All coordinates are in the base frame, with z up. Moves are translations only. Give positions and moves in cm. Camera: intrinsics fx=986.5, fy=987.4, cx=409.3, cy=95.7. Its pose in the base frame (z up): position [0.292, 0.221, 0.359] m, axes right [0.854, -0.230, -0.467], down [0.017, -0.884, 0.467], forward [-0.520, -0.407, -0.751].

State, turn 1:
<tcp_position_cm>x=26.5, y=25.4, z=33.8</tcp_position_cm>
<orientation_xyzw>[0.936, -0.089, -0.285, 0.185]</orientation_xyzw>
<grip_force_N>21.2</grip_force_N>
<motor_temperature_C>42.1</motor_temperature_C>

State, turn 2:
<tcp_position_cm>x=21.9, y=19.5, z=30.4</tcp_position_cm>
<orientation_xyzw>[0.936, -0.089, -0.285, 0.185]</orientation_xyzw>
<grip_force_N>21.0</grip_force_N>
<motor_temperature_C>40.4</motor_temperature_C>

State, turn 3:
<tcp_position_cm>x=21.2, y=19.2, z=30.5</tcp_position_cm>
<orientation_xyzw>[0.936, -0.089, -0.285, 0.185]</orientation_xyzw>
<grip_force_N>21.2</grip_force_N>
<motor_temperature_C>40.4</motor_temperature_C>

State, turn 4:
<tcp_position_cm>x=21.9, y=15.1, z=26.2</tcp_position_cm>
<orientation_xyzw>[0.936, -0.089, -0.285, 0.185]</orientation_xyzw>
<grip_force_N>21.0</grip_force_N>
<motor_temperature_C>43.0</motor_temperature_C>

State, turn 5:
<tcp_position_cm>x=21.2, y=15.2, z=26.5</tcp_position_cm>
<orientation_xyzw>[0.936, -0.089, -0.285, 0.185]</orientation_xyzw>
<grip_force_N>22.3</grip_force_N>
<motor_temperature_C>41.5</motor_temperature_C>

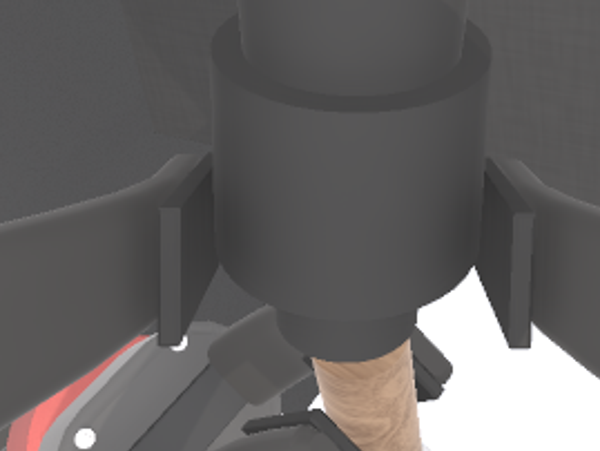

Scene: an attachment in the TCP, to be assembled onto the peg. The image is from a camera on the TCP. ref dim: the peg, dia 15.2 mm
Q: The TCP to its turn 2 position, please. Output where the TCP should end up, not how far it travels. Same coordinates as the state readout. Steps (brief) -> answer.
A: Now at x=21.2, y=15.2, z=26.5
Move by x=0.7, y=4.3, z=3.9
x: 21.2 + 0.7 = 21.9
y: 15.2 + 4.3 = 19.5
z: 26.5 + 3.9 = 30.4
Answer: x=21.9, y=19.5, z=30.4
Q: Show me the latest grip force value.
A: 22.3 N
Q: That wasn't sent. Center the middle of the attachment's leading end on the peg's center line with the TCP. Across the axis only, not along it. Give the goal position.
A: x=21.2, y=15.3, z=26.3
